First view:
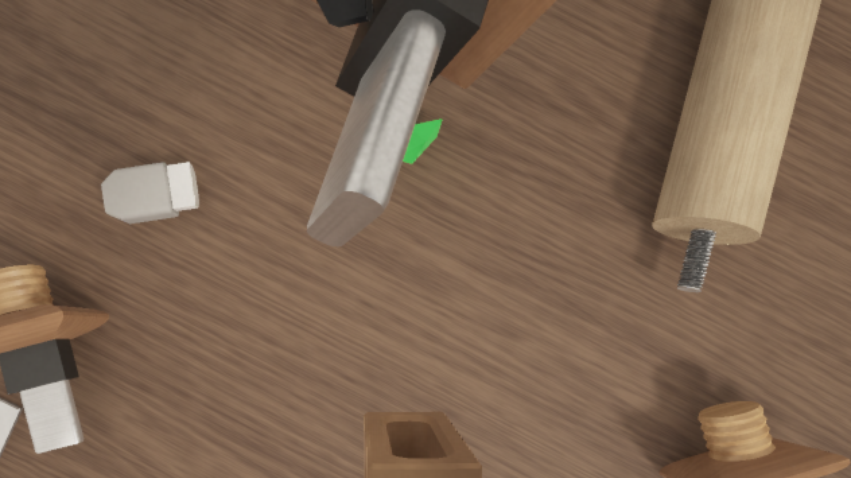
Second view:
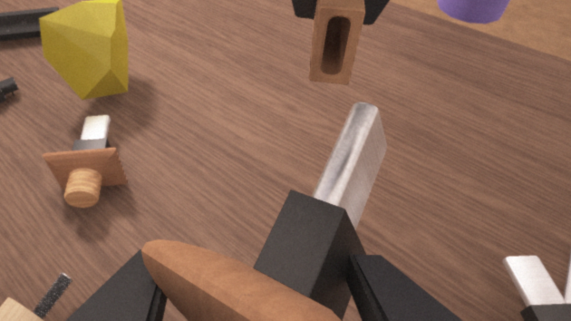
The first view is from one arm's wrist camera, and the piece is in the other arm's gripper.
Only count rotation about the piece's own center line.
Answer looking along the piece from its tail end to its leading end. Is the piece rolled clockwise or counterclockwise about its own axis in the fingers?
Counterclockwise
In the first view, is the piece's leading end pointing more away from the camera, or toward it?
Toward
